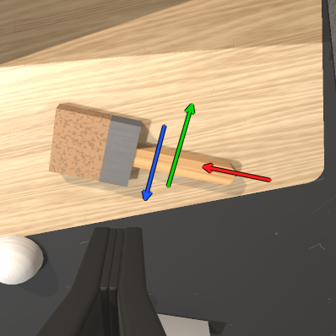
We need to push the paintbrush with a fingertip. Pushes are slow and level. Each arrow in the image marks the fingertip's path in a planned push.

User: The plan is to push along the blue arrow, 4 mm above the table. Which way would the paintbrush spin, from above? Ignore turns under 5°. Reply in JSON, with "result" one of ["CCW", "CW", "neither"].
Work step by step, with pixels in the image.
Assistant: The push goes from (164, 126) to (145, 198).
In the image, it goes mostly down.
The center of mass is at (125, 152).
The push's line passes right of the center of mass.
Pushing down, right of the center of mass, turns it clockwise.
Answer: {"result": "CW"}
